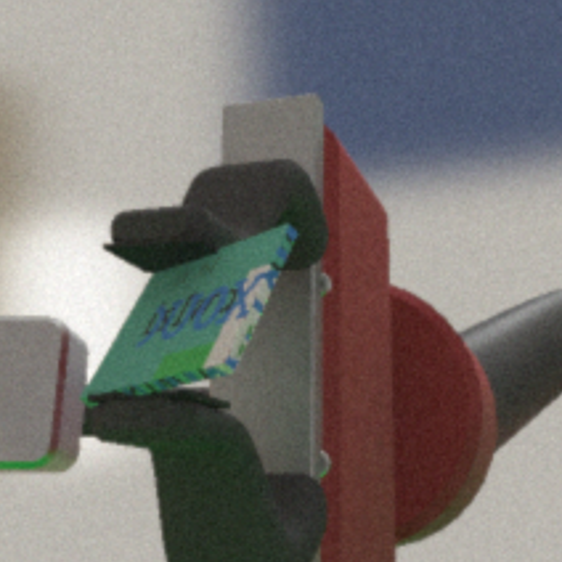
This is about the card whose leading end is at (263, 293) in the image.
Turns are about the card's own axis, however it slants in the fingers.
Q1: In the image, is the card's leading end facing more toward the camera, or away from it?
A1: Toward
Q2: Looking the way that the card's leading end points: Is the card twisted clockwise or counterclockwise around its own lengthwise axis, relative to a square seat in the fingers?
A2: Counterclockwise
